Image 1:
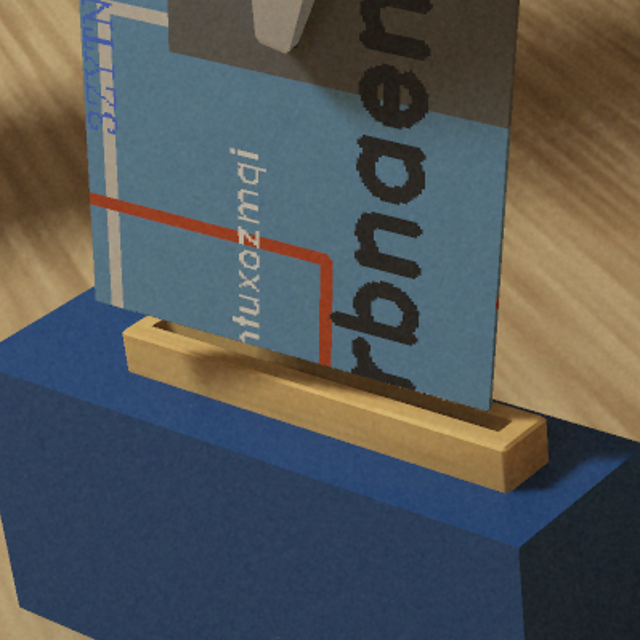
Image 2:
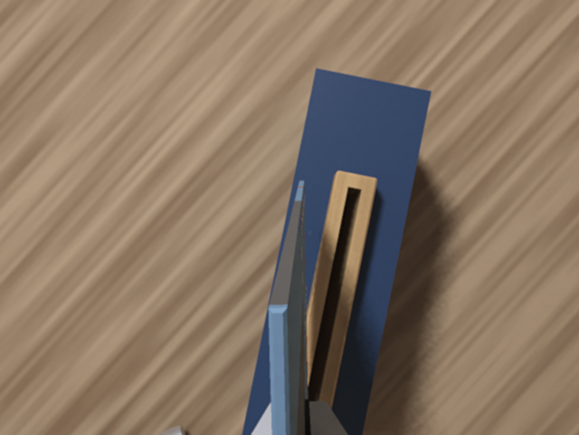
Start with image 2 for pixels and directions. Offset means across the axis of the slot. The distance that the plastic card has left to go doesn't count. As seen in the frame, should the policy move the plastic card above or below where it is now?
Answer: Below
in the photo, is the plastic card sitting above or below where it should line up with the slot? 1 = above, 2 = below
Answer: 1
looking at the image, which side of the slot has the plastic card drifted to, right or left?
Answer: left
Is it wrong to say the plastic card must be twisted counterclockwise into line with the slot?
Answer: Yes
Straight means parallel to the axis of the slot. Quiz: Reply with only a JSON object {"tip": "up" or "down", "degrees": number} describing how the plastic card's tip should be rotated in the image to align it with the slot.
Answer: {"tip": "down", "degrees": 8}
